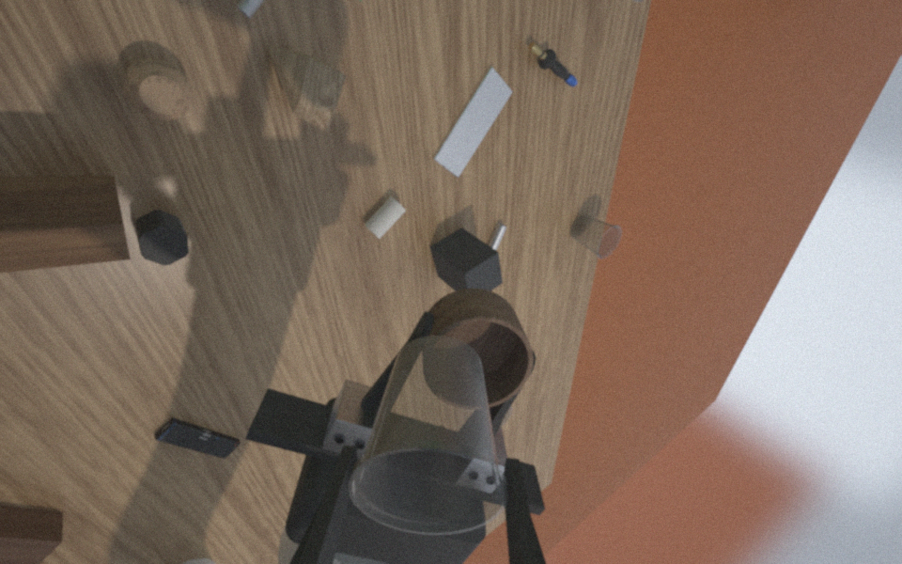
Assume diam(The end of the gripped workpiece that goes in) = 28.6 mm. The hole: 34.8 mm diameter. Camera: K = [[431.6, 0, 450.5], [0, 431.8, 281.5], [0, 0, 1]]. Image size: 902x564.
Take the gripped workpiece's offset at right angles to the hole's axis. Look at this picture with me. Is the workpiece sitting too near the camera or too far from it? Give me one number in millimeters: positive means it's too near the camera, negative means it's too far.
+4.4 mm
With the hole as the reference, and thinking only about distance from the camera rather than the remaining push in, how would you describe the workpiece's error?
Closer to the camera than the target
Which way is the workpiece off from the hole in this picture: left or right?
left
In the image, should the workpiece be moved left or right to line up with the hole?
Right
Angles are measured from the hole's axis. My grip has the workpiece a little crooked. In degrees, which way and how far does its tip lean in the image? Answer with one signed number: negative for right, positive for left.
-8.6°
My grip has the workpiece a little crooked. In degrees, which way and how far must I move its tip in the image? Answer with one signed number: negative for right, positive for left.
8.6°
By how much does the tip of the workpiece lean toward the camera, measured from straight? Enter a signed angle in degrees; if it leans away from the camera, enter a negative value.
9.7°
